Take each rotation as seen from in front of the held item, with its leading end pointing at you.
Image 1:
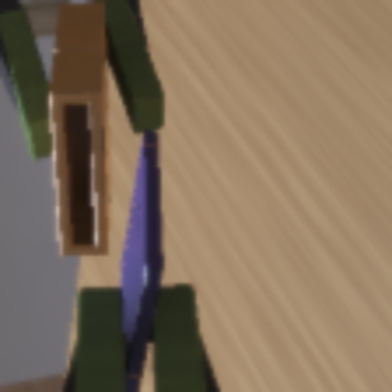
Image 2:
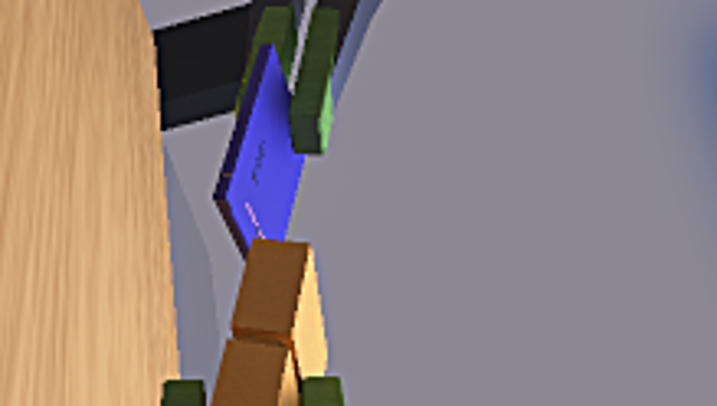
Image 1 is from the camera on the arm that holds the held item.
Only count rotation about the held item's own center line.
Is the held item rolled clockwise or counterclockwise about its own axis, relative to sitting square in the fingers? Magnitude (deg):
counterclockwise, 10 degrees

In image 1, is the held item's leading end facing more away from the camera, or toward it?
away

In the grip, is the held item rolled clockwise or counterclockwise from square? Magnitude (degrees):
counterclockwise, 10 degrees
